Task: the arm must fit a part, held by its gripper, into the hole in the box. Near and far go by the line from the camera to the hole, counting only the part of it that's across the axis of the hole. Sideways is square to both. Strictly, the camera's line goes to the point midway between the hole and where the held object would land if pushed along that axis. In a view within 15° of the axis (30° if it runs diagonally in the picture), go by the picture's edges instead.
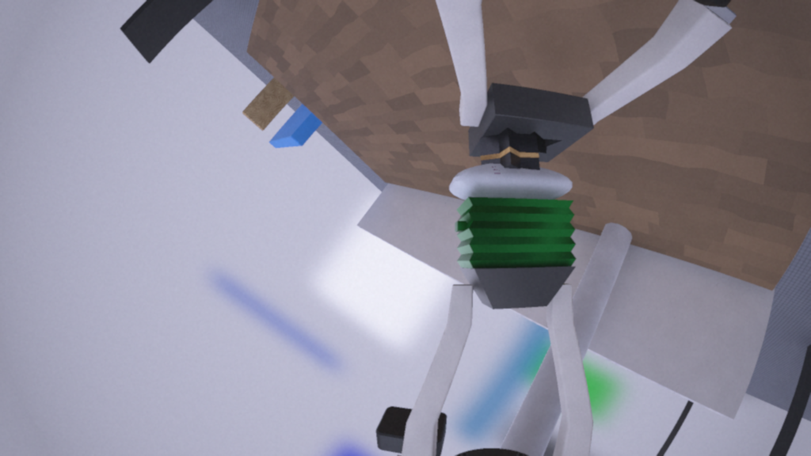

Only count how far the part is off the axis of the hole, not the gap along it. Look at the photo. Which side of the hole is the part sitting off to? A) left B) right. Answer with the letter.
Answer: A

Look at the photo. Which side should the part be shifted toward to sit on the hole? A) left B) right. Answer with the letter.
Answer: B

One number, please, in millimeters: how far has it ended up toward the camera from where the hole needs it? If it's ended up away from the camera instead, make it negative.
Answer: +10.6 mm

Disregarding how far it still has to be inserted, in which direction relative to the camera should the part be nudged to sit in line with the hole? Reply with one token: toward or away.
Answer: away

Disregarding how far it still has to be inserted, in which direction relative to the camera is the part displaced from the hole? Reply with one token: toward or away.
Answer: toward
